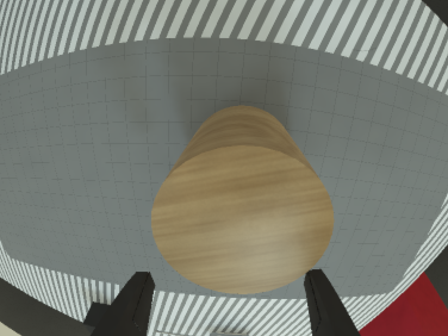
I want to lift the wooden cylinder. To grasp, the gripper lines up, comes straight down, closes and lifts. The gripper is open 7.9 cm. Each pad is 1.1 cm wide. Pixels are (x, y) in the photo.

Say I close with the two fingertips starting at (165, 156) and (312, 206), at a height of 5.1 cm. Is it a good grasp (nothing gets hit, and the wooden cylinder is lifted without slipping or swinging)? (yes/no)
yes
